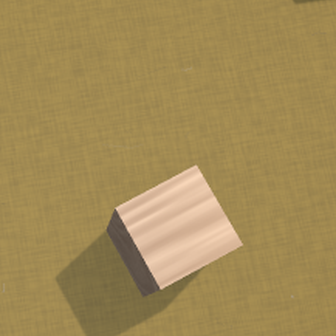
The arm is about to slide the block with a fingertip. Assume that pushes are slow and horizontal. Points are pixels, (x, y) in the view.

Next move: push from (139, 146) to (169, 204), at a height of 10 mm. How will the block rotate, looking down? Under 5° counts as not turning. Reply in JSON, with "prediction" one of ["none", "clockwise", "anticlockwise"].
{"prediction": "clockwise"}
